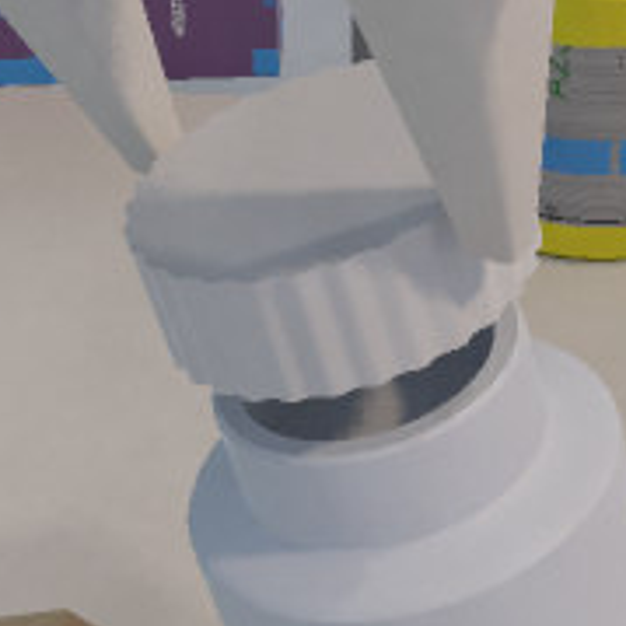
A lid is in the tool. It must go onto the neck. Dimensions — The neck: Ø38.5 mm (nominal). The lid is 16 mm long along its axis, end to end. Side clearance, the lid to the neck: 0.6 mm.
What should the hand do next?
Swing the lid's rear end 3 degrees toward the camera, pivoting on its leading end. Move the lid 0.9 mm left and 0.9 mm toward the camera. Then slide it straight on.
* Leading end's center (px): x=350, y=282
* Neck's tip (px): x=364, y=355
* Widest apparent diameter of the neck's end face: 311 px
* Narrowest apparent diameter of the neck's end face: 177 px
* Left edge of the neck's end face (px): x=217, y=402
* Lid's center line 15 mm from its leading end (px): x=314, y=172
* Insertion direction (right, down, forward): [0.30, 0.69, 0.66]
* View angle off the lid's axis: 60 degrees
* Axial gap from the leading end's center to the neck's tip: 9.7 mm
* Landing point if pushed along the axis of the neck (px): x=370, y=348
